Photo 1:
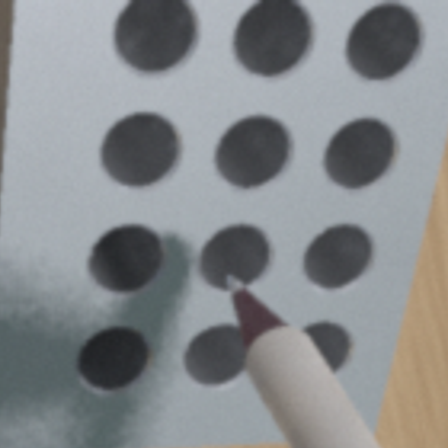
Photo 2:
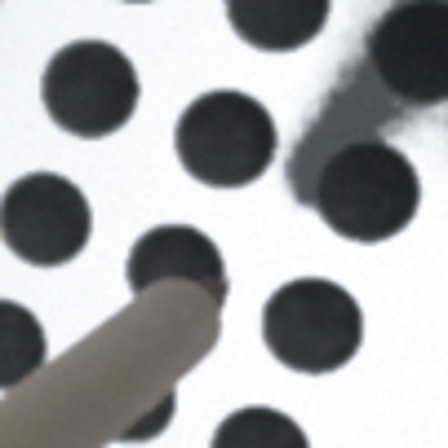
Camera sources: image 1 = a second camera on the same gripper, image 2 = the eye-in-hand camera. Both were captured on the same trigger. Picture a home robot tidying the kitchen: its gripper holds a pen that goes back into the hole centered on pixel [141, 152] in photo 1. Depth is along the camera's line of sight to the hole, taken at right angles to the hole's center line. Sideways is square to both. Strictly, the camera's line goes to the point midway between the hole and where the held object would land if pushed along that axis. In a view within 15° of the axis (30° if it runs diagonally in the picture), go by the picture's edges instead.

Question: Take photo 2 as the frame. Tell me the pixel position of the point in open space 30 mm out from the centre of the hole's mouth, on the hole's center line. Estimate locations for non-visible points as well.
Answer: (228, 406)

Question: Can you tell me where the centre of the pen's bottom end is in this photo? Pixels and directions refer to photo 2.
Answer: (228, 281)

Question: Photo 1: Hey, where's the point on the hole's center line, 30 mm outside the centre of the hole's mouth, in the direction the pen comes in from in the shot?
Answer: (225, 290)

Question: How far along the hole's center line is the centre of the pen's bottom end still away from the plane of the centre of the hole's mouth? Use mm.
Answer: 17.0 mm

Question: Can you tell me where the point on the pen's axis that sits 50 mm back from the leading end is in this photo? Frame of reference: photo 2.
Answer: (47, 428)

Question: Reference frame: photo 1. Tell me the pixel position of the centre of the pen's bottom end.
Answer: (229, 278)

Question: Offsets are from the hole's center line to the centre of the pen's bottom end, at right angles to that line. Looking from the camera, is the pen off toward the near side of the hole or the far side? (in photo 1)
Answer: Far side

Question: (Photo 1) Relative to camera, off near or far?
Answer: Far

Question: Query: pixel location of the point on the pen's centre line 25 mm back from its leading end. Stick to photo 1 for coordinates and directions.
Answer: (307, 403)

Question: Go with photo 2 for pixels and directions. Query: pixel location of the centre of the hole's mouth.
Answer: (312, 326)

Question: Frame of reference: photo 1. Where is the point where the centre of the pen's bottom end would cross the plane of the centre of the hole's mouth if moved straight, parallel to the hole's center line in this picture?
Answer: (183, 203)

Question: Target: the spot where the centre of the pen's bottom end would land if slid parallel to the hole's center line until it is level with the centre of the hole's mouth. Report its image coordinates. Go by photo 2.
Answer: (275, 242)
